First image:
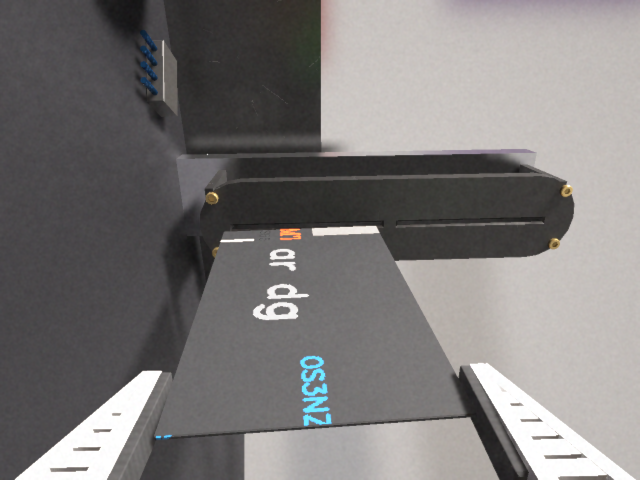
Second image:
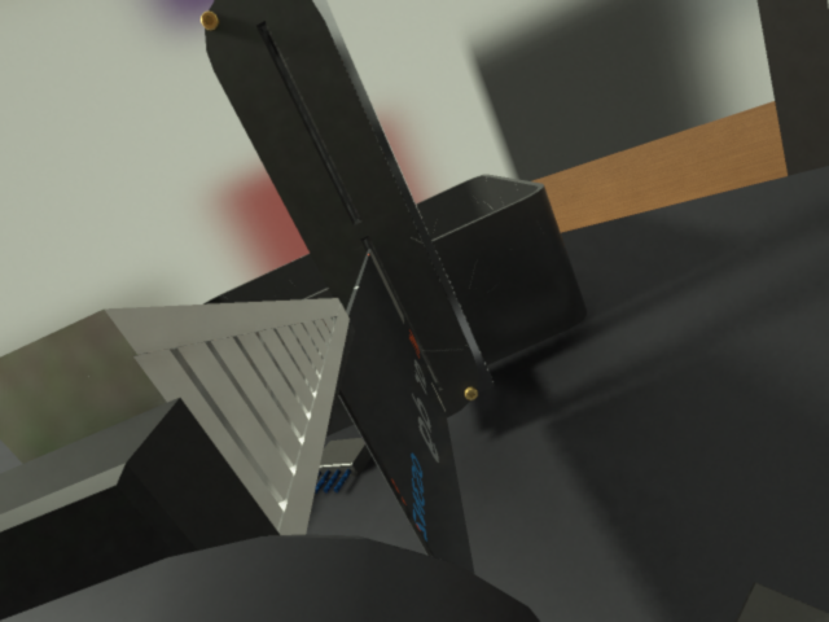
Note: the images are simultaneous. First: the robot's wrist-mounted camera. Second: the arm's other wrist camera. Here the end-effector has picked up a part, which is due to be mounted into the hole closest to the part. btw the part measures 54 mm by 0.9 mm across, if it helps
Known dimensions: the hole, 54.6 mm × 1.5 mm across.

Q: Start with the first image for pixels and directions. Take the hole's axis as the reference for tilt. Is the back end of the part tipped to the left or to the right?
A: right
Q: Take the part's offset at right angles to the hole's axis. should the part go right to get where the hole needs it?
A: yes
